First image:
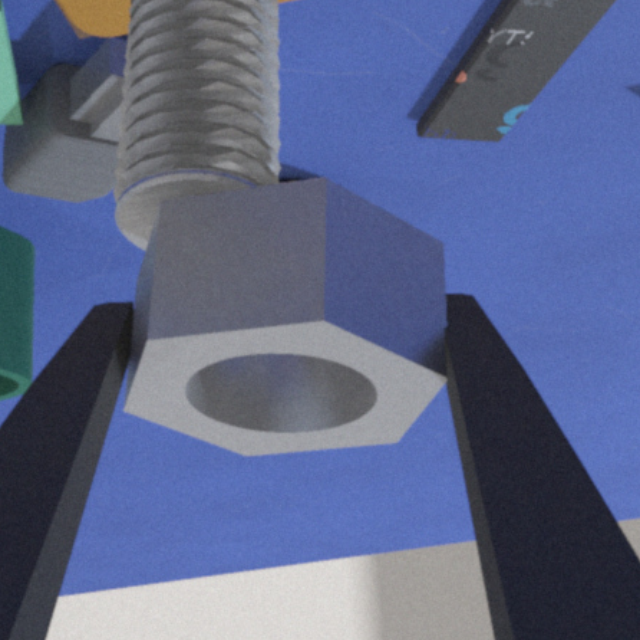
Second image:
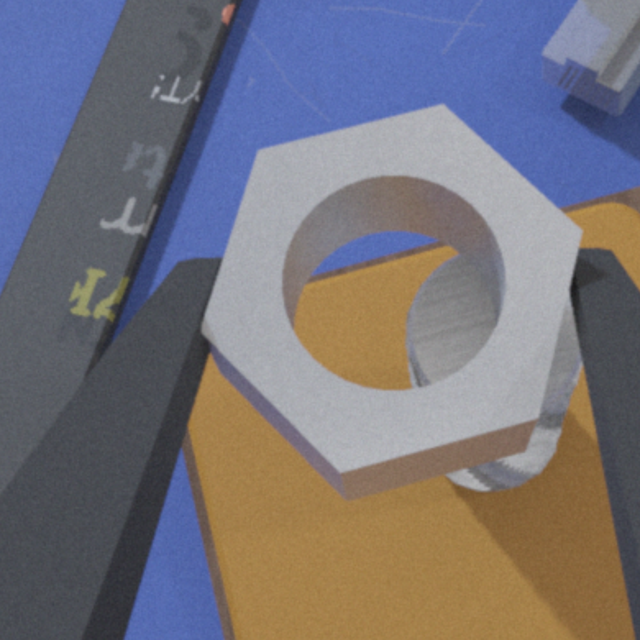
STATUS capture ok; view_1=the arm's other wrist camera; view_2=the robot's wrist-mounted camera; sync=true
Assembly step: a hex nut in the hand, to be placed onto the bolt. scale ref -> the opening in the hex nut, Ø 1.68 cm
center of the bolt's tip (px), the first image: [196, 223]
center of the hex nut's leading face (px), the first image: [286, 259]
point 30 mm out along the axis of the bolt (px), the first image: [184, 529]
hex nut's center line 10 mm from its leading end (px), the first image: [282, 357]
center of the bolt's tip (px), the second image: [496, 330]
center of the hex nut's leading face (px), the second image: [395, 327]
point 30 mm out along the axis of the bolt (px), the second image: [505, 226]
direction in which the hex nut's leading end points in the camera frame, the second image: [-0.02, 0.37, 0.93]
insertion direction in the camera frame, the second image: [0.01, 0.34, 0.94]
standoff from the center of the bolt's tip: 5 mm
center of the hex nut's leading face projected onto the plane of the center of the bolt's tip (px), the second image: [397, 340]
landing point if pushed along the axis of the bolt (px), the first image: [286, 217]
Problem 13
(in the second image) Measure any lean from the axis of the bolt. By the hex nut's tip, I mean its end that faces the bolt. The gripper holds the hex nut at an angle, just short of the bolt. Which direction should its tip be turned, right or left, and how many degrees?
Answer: Right, 2 degrees
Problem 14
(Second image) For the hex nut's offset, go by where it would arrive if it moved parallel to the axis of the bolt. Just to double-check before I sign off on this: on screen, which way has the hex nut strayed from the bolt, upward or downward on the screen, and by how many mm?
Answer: Downward, 1 mm
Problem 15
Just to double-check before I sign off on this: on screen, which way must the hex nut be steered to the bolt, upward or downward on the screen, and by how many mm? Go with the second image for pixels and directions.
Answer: Upward, 1 mm
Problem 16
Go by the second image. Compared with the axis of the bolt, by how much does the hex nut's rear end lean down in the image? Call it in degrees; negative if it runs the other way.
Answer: -1
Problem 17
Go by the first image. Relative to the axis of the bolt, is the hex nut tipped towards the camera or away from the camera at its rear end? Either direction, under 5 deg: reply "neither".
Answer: neither
